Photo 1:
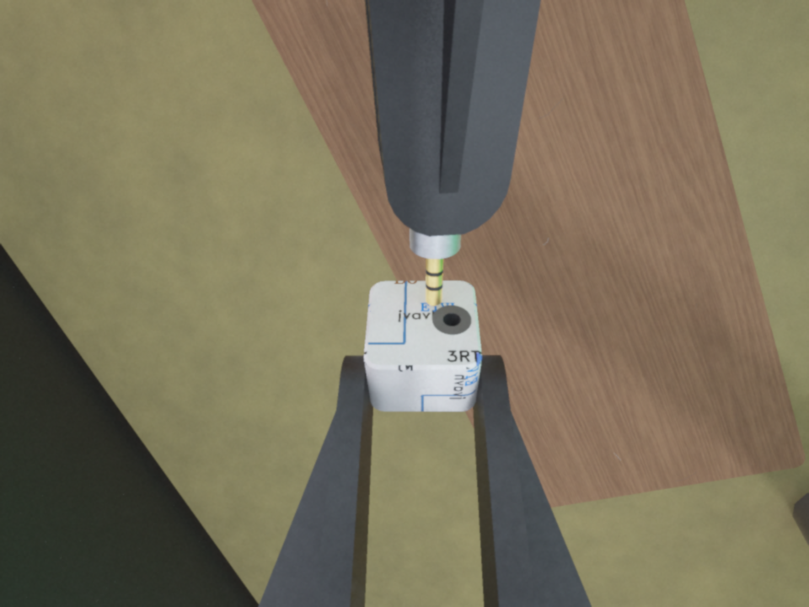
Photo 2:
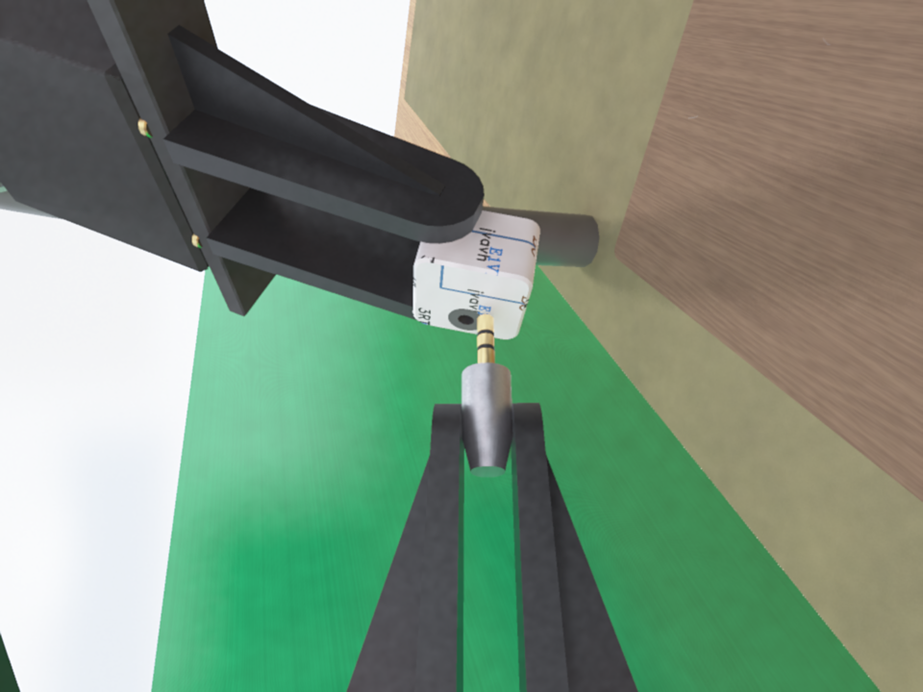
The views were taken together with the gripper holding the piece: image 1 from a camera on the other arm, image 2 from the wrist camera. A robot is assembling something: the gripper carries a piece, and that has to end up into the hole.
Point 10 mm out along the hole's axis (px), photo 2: x=458, y=357
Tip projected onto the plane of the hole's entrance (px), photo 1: x=433, y=305
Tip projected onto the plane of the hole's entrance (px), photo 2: x=486, y=313
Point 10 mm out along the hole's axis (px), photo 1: x=453, y=285
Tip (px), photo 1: x=433, y=302
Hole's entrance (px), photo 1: x=451, y=319
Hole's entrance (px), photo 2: x=466, y=319
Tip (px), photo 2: x=485, y=317
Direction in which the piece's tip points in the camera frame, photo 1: [0.02, 0.79, 0.61]
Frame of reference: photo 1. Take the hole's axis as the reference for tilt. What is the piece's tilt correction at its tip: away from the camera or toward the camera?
The tip needs 10° away from the camera.
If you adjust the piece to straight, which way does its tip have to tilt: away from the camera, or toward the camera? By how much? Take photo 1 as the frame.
Away from the camera, 10 degrees
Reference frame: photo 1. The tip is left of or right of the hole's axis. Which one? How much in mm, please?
Left, 3.9 mm
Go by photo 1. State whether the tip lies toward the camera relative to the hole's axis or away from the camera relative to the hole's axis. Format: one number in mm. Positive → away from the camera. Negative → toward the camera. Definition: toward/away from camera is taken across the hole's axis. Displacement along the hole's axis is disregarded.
+3.9
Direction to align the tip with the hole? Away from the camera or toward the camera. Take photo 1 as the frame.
Toward
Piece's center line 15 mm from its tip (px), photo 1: x=435, y=240
